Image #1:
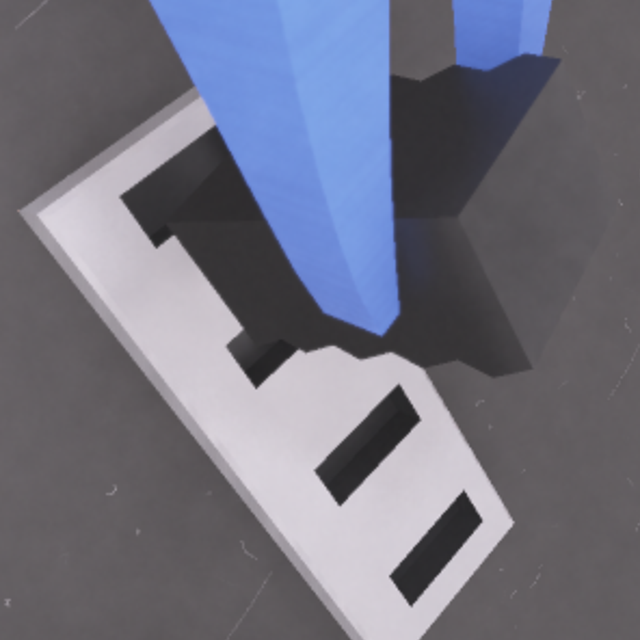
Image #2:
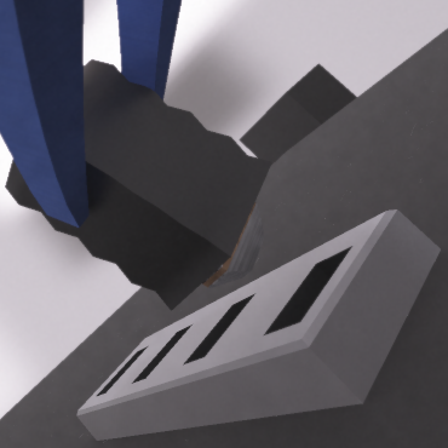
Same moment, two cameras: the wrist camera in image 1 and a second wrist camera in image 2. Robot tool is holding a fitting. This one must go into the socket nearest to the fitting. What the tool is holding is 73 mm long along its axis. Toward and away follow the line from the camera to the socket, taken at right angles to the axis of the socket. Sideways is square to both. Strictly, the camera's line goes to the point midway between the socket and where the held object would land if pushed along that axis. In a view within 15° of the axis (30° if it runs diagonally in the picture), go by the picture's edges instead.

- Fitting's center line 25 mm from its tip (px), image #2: (179, 208)
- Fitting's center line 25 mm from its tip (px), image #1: (323, 216)
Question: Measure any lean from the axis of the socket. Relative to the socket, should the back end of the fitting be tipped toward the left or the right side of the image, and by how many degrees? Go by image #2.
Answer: Toward the right side, 12.6 degrees
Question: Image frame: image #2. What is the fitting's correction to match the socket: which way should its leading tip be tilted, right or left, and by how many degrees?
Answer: Left, 12.6 degrees
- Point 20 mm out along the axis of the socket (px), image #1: (237, 179)
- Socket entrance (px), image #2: (309, 289)
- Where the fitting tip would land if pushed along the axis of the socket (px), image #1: (209, 215)
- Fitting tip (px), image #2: (253, 257)
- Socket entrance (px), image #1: (195, 178)
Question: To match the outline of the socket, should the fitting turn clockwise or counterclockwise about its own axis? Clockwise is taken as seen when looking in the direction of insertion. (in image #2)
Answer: Clockwise
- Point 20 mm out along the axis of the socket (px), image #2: (253, 233)
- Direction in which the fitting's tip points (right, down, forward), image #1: [-0.74, -0.03, 0.67]
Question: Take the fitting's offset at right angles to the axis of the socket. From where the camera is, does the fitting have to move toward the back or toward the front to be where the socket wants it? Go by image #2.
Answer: front
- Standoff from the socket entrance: 14.0 mm
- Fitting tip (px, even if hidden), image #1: (238, 218)
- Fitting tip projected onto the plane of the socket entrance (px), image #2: (290, 294)
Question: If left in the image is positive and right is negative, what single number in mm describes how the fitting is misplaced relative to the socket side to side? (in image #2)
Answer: +4.5 mm
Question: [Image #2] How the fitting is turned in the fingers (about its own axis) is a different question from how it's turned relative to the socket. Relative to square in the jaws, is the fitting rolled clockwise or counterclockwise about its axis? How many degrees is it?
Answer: 4.2° counterclockwise
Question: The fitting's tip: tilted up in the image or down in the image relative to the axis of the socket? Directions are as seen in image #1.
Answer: Down
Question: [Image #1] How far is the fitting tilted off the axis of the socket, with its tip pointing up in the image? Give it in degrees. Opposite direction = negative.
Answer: -3.8
